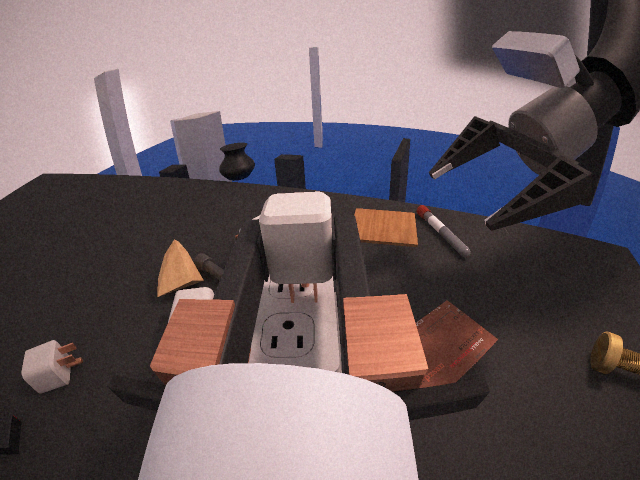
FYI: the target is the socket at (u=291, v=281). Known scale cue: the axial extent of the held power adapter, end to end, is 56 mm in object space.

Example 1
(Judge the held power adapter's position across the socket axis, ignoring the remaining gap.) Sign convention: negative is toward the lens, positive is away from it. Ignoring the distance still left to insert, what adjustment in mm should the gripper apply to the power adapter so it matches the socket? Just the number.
13
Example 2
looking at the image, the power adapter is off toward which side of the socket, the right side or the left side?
the right side
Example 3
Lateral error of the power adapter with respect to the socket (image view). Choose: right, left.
Right
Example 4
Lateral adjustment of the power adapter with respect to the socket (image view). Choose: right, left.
Left
